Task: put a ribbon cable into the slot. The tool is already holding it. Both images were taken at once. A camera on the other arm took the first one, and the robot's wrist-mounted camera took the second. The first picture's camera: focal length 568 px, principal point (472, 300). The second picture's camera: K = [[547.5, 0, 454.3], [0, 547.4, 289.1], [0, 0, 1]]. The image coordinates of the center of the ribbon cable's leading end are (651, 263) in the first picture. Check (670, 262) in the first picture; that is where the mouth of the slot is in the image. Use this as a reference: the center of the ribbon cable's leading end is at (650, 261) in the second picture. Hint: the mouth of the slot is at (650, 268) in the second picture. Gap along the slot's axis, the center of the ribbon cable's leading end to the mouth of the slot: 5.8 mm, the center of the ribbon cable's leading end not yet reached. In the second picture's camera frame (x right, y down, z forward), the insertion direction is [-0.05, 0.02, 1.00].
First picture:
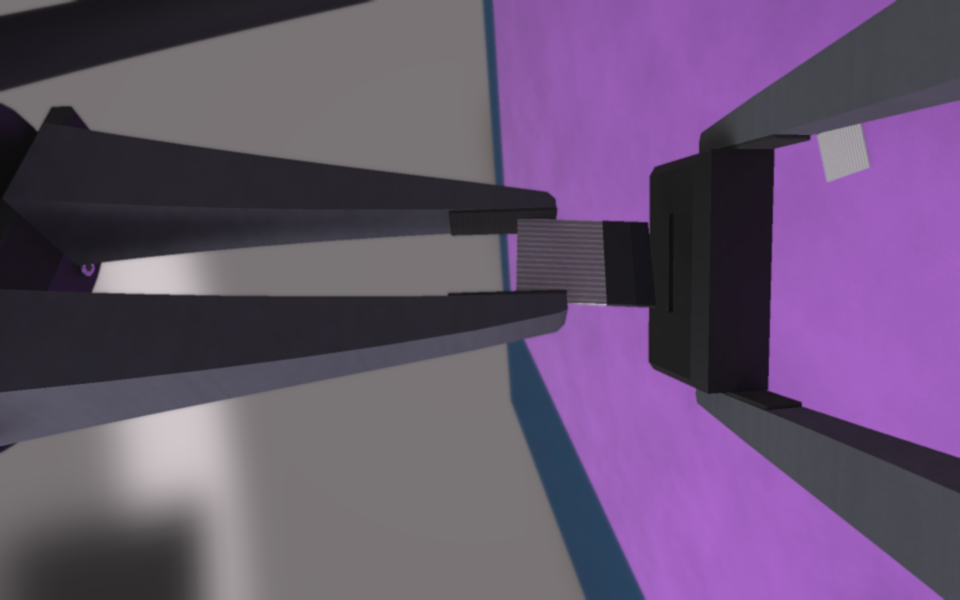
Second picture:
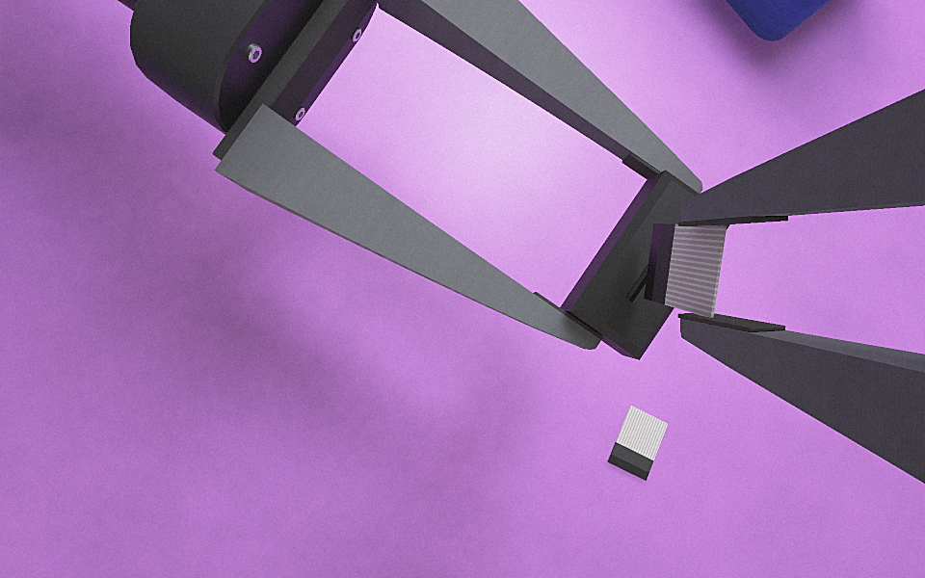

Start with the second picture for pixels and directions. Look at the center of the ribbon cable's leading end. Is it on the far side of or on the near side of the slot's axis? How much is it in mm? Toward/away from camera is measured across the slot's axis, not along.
2.2 mm to the near side

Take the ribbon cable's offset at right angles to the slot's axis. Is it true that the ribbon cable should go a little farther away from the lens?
Yes

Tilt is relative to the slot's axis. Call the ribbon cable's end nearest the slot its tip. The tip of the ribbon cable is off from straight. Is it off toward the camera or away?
toward

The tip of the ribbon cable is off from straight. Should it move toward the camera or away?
away

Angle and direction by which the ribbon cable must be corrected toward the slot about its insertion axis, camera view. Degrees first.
30.7° clockwise

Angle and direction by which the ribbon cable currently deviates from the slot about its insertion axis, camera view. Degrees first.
30.7° counterclockwise

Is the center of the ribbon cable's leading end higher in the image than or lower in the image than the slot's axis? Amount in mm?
2.0 mm higher

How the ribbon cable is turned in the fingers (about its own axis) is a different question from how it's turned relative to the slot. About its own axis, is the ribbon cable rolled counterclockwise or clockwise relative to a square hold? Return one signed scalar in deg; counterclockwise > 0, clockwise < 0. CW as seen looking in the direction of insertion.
-5.7
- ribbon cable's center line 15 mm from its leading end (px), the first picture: (580, 261)
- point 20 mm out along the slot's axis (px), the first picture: (582, 265)
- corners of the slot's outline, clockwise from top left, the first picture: (668, 213), (673, 213), (672, 311), (667, 310)
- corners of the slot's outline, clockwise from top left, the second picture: (668, 235), (675, 239), (632, 302), (626, 298)
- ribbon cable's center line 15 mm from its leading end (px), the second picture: (682, 266)
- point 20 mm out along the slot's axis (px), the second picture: (684, 264)
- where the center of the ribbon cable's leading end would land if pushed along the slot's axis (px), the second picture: (641, 262)
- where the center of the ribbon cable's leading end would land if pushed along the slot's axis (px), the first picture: (676, 262)
